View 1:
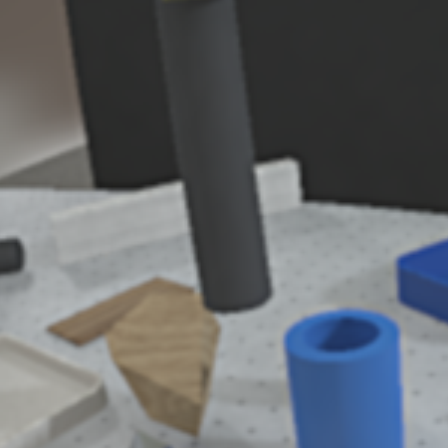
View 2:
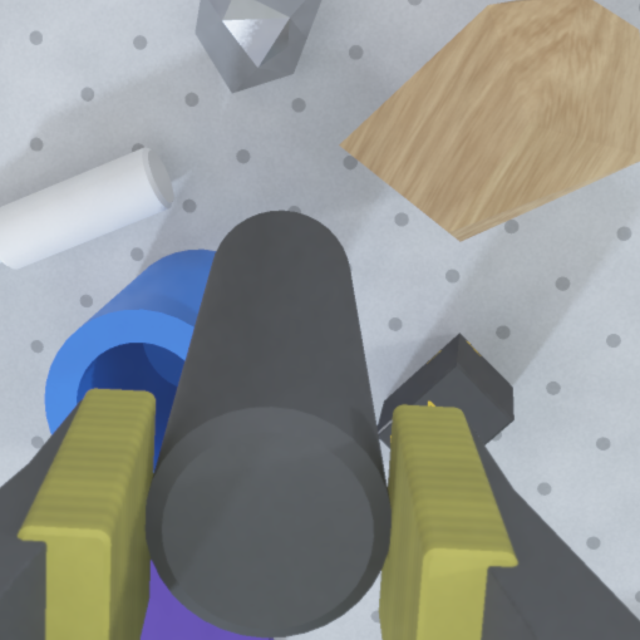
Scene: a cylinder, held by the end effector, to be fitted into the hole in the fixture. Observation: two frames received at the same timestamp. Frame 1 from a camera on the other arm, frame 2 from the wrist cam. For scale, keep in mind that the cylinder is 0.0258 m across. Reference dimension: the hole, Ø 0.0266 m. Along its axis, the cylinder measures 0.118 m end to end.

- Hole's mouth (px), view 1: [341, 333]
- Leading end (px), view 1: [238, 304]
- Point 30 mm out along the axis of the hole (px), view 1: [334, 250]
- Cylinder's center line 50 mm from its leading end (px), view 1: [217, 166]
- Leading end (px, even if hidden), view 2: [280, 277]
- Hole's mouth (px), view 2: [141, 407]
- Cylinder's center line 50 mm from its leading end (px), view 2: [276, 351]
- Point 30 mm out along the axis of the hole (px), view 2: [100, 459]
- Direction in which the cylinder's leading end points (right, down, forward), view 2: [0.03, -0.24, 0.97]
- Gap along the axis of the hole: 6.0 mm
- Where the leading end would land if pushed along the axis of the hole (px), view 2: [285, 270]
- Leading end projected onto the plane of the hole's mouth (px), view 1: [241, 319]
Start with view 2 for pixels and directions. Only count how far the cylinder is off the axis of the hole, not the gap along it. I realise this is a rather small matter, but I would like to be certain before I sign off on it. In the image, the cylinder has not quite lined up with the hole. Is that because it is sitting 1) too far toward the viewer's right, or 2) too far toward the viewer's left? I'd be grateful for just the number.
1
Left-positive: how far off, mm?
-28.3 mm
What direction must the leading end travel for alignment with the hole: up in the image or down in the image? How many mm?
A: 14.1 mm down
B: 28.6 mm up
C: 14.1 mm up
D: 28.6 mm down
D
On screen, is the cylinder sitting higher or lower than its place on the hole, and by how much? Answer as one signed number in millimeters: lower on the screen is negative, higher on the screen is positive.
+28.6 mm
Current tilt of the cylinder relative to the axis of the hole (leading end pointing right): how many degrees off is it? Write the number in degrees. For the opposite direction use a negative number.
-8
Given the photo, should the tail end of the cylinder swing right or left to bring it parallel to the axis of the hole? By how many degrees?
Left, 8°
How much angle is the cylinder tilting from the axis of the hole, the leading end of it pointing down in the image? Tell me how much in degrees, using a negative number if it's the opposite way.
0
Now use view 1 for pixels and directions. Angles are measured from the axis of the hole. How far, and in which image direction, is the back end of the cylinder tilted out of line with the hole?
2° to the left
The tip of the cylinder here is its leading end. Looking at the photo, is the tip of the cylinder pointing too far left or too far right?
It's pointing too far right.
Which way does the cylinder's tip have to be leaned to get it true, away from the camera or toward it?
Away
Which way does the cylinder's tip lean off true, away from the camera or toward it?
Toward
